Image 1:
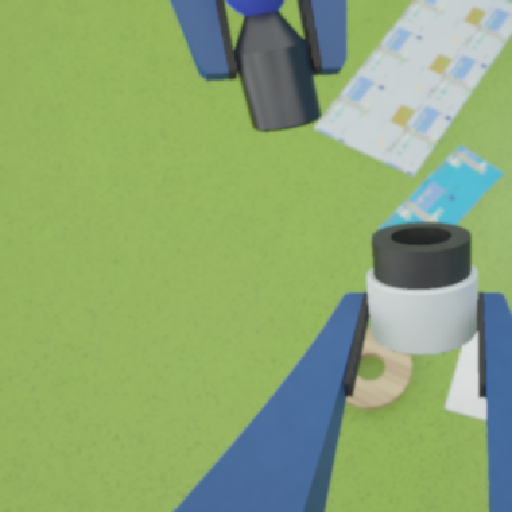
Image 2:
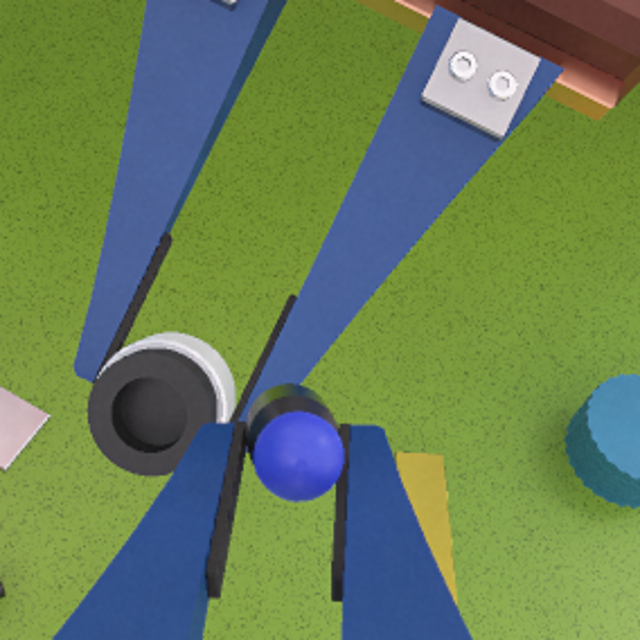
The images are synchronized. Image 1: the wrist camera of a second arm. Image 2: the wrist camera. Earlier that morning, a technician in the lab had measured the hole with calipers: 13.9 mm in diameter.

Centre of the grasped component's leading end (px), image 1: [288, 123]
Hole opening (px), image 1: [421, 235]
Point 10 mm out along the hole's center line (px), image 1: [419, 191]
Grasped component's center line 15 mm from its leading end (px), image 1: [267, 37]
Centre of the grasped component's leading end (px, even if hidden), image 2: [288, 425]
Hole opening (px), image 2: [149, 415]
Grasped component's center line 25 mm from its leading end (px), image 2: [299, 458]
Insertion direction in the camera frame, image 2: [0.06, -0.21, 0.98]
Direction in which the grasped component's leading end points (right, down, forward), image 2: [-0.07, -0.20, 0.98]
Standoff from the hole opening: 26.7 mm
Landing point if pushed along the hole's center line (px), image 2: [300, 399]
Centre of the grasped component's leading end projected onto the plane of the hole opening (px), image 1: [303, 257]
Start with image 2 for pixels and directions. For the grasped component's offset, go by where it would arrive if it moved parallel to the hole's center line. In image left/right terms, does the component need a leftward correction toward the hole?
Yes
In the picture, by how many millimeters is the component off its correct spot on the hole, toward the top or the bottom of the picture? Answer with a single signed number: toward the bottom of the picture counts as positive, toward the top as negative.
-3.2 mm
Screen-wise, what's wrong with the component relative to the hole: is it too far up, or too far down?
It's too far up on the screen.
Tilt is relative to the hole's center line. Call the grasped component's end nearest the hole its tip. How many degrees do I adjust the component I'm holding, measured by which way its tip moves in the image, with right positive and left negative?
7°
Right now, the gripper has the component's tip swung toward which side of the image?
Left
